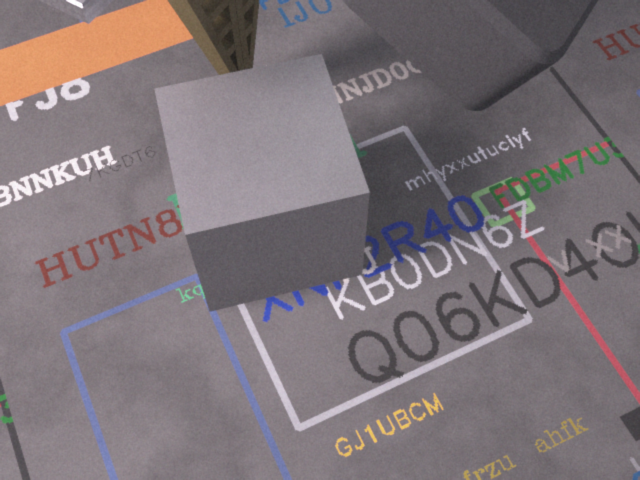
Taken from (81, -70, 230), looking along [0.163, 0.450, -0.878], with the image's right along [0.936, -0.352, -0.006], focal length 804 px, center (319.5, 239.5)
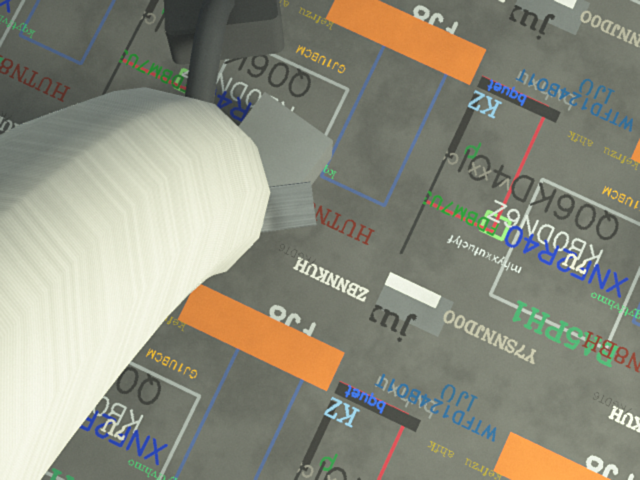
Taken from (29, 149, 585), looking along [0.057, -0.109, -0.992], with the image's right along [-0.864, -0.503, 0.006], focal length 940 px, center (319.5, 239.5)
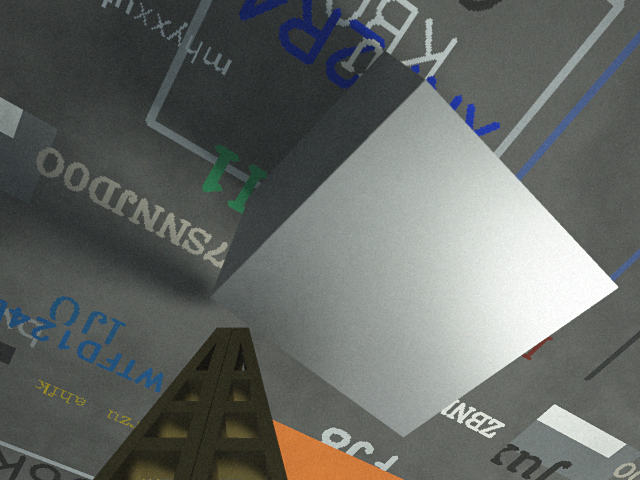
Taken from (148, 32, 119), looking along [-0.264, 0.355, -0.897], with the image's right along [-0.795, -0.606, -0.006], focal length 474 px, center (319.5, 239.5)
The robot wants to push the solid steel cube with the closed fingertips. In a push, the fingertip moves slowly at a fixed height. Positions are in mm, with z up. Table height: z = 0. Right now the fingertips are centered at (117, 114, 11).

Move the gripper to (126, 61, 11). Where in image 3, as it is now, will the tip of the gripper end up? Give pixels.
(324, 175)

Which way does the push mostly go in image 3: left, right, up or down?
up

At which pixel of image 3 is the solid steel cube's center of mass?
(393, 231)

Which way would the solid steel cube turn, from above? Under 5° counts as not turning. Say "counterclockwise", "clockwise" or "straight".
clockwise
